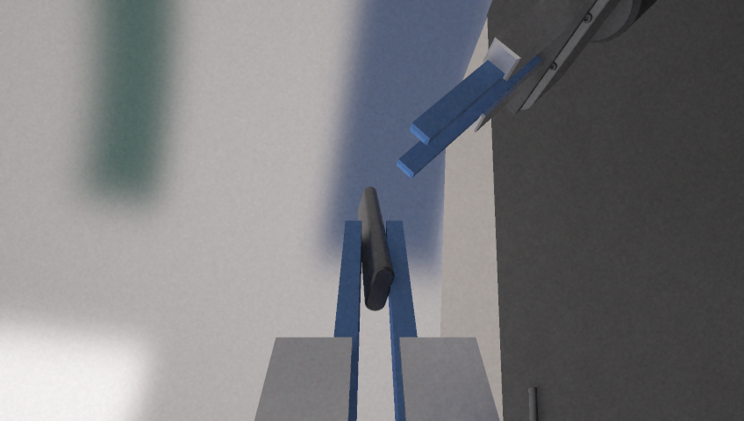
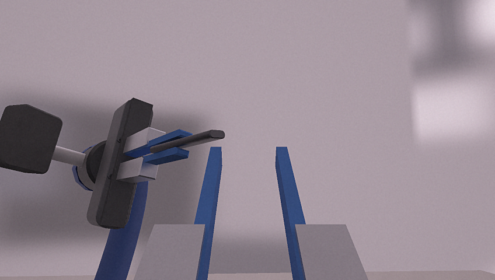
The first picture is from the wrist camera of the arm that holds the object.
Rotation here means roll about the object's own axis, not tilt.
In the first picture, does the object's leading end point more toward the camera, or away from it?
Away
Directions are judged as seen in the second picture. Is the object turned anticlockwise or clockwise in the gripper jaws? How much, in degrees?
16.0° anticlockwise
